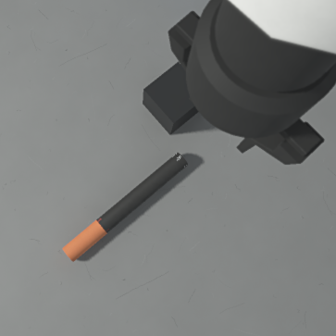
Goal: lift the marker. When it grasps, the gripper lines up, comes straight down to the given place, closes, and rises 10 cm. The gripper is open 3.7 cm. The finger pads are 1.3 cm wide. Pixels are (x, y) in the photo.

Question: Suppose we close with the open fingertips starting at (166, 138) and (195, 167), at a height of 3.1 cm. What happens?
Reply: The fingers miss it, and close on air.
